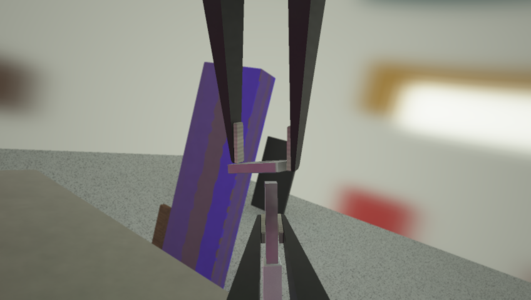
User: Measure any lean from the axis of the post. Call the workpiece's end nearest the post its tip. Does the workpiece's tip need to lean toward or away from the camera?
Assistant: It needs to lean away from the camera.
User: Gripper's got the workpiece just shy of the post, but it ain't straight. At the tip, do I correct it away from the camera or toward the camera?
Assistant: Away
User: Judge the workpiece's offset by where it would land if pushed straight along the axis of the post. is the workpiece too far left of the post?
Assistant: yes
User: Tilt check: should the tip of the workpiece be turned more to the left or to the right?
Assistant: left
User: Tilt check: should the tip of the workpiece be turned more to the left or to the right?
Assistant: left
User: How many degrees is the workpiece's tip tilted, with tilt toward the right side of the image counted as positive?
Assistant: 2.8°
